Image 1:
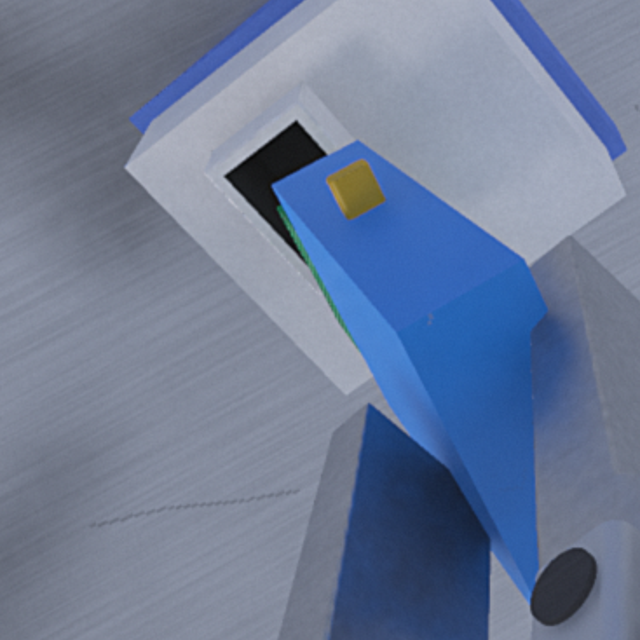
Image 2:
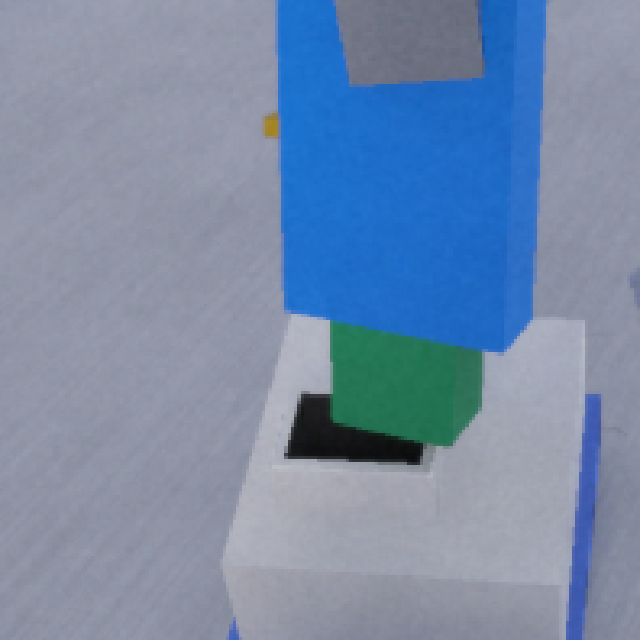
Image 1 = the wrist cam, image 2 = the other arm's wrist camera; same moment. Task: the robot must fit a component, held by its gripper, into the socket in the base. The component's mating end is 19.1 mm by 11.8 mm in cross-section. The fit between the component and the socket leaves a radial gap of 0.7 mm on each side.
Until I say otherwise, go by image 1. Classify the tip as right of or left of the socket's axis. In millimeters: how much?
5.7 mm right
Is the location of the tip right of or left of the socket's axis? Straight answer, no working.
right
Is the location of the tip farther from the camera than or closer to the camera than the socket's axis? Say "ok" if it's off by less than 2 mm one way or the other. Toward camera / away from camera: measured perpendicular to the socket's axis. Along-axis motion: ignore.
farther
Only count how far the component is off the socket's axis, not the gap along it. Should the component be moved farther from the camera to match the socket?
No
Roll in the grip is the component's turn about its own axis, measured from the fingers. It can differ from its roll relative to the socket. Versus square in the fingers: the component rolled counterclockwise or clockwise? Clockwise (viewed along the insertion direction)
clockwise
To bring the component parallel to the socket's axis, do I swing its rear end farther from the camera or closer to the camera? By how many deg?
12 degrees farther
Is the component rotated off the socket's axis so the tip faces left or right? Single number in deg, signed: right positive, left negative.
-14
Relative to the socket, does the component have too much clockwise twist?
Yes.
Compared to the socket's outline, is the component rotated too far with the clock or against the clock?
with
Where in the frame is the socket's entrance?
[308, 201]
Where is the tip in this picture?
[344, 243]
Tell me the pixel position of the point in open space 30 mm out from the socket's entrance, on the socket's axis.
[289, 300]
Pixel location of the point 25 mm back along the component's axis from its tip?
[390, 293]
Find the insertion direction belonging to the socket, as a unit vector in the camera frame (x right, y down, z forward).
[-0.08, -0.37, 0.93]
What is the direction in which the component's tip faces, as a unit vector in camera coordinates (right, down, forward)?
[-0.35, -0.20, 0.92]
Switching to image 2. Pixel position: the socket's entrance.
[359, 428]
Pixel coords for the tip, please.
[406, 418]
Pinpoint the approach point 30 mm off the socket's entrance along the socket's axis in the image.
[337, 279]
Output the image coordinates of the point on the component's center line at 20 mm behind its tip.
[408, 295]
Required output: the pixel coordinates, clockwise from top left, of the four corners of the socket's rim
[300, 393], [433, 399], [421, 465], [283, 458]
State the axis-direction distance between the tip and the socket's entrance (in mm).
2.3
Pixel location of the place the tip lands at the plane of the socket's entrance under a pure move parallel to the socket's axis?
[408, 428]
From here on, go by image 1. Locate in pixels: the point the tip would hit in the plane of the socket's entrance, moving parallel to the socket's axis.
[344, 237]
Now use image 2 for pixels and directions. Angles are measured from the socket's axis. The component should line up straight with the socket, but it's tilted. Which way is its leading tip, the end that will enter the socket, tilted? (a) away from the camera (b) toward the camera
b
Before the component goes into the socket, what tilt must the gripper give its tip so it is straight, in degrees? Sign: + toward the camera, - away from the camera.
-17°
